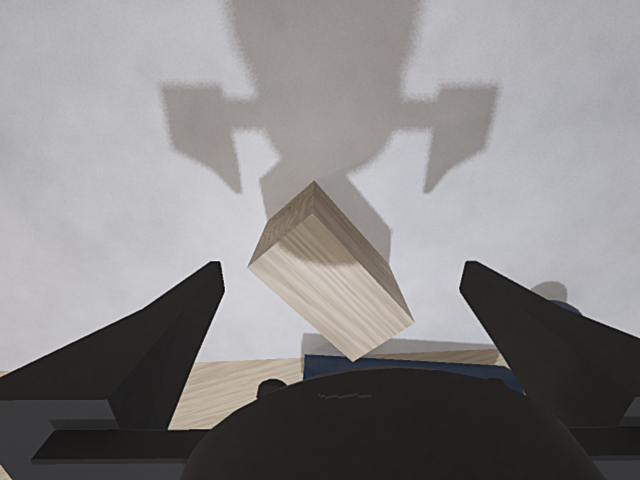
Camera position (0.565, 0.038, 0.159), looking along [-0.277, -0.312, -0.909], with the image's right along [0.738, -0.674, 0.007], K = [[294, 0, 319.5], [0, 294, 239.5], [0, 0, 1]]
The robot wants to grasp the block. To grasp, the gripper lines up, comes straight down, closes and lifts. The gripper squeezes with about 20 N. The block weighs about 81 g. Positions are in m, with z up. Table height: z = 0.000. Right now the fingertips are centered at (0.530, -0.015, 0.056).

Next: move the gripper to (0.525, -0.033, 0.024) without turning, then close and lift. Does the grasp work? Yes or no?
Yes
